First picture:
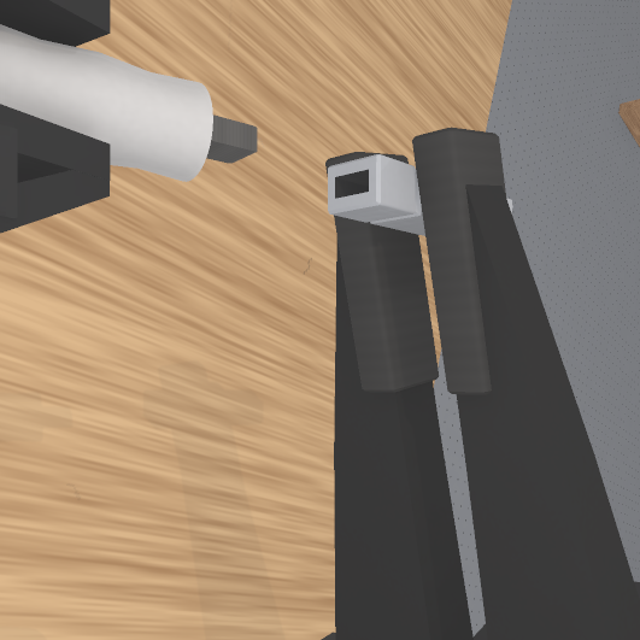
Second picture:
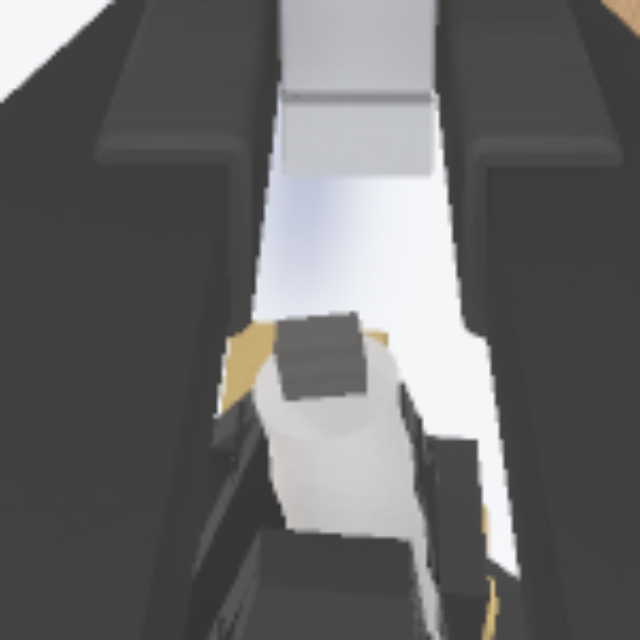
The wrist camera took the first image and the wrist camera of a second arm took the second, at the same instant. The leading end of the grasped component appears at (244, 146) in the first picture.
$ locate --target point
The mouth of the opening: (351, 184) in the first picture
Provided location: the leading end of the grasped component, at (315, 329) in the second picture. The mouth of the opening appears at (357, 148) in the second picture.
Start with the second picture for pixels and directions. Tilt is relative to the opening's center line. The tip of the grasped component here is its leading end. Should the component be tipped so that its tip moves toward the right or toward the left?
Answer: Its tip should move toward the right.
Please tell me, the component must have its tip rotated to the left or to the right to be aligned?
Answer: To the right.
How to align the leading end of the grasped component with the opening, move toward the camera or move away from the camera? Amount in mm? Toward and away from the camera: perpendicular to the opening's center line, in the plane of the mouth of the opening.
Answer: 0.1 mm away
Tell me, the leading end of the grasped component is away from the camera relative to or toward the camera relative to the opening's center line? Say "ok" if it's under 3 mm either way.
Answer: ok
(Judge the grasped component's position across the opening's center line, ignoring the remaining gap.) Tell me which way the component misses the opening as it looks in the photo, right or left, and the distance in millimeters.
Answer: Left, 3.2 millimeters
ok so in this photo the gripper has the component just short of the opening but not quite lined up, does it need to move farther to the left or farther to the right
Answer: farther to the right
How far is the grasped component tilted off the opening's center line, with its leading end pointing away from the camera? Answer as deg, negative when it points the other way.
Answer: 0
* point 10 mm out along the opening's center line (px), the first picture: (284, 165)
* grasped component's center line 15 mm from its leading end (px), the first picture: (81, 105)
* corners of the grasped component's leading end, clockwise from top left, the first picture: (231, 140), (258, 126), (257, 152), (231, 164)
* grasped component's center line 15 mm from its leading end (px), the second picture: (343, 468)
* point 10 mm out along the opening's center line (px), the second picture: (357, 255)
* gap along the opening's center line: 17.1 mm
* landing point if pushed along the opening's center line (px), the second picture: (313, 149)
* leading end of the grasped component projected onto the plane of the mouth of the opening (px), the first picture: (367, 182)
